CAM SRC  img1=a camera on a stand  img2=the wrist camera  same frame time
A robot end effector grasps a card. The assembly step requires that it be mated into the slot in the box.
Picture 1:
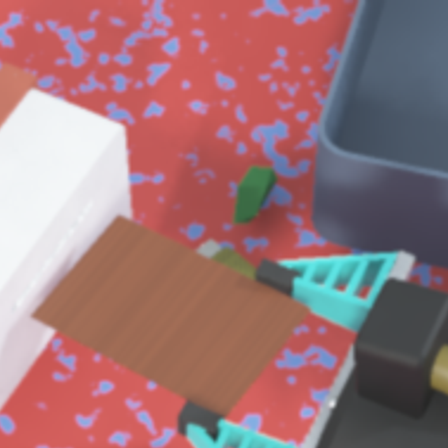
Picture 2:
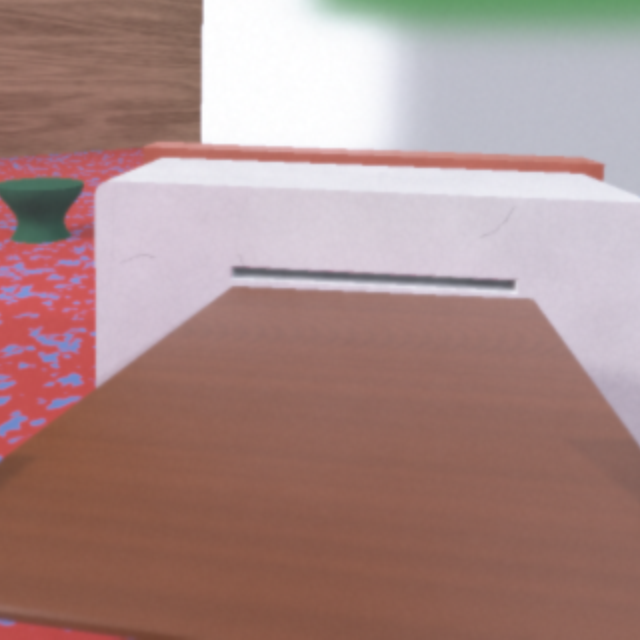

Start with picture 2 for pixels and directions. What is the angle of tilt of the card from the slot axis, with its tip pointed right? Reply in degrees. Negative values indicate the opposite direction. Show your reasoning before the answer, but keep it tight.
Tip at x=377, y=294
50 mm back along its center line: x=346, y=398
If it were straight, that would be at x=397, y=444
The difference has a component of 44.9 px left
At about 9.41 px/mm, that's 44.9 / 9.41 = 4.8 mm
Its back end leans asin(4.8 / 50) = 6° that way, so its tip points right
Answer: 6
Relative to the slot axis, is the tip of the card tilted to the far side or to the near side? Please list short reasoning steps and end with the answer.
If it were straight, the card would be seen about 18° from end-on
It's seen about 13° from end-on
Its back end leans 18 - 13 = 5° to the near side, so its tip points to the far side
Answer: far side
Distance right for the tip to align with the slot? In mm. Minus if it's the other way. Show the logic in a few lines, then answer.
Tip at x=377, y=294, slot at x=372, y=279
Gap along the axis ≈ 9.4 mm
Pushed straight in, it lands at x=375, y=278
Its miss has a component of 2.9 px right
Scale that way ≈ 5.15 px/mm
Offset = 2.9 / 5.15 = 0.6 mm
Answer: -0.6
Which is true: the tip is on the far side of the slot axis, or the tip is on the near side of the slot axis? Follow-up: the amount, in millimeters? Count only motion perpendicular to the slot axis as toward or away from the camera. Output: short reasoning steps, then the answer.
Picture 2: tip at x=377, y=294, slot at x=372, y=279
Picture 1: tip at x=74, y=264, slot at x=52, y=256
Let g be the gap along the axis, d the offset away from picture 2's camera, and s the offset to the right in picture 2
s ≈ 0.6 mm
In picture 2 it looks 2.7 mm out along the axis: 0.29 g + 0.96 d - 0.01 s = 2.7
In picture 1 it looks 8.7 mm out along the axis: 0.92 g + 0.36 d + 0.15 s = 8.7
Solving: g = 9.4 mm, d = 0.0 mm
Answer: 0.0 mm
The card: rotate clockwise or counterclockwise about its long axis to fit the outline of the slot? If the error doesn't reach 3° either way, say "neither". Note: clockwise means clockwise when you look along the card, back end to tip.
neither
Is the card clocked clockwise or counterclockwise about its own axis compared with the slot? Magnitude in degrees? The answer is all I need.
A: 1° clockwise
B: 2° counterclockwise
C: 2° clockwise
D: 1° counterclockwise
B
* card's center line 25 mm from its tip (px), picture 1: x=128, y=292
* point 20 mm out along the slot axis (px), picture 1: x=98, y=276
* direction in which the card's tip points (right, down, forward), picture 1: [-0.80, -0.47, 0.37]
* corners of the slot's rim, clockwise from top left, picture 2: x=233, y=267, x=515, y=281, x=514, y=291, x=232, y=277
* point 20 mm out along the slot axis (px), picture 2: x=376, y=315
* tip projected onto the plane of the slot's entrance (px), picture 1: x=52, y=255
